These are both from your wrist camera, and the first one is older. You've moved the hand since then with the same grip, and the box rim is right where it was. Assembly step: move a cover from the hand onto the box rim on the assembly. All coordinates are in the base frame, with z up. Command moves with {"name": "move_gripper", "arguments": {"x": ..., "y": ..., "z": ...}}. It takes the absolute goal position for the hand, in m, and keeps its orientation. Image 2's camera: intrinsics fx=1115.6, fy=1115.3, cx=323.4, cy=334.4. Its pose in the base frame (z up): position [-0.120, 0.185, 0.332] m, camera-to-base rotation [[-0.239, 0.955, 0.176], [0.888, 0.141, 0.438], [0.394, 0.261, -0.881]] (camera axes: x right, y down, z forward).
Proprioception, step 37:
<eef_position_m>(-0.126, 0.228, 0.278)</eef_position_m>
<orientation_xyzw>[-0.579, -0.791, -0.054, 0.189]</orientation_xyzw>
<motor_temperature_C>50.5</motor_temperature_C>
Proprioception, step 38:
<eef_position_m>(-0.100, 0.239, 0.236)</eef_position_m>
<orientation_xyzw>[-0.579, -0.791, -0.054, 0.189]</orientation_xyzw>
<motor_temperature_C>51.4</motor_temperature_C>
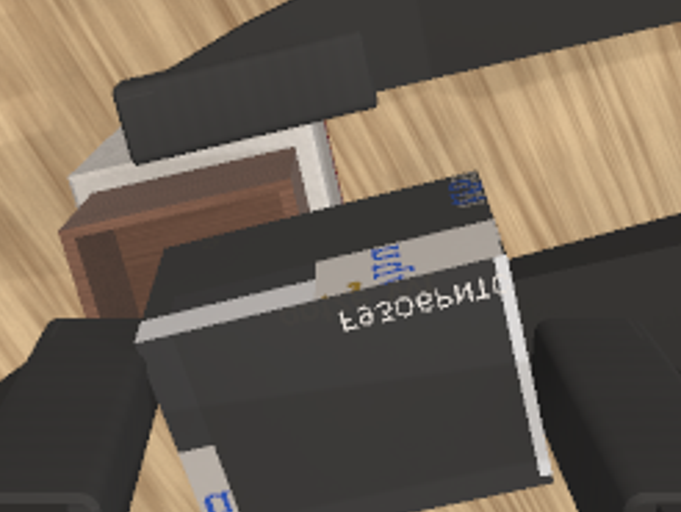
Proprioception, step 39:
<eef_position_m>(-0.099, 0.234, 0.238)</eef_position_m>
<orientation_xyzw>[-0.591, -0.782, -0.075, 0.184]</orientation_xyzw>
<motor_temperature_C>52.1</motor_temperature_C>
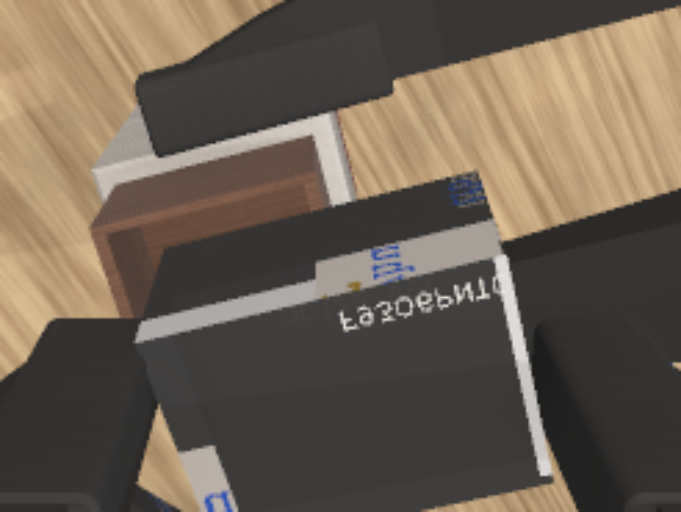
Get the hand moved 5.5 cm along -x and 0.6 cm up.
{"name": "move_gripper", "arguments": {"x": -0.154, "y": 0.234, "z": 0.244}}
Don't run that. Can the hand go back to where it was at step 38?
{"name": "move_gripper", "arguments": {"x": -0.100, "y": 0.239, "z": 0.236}}
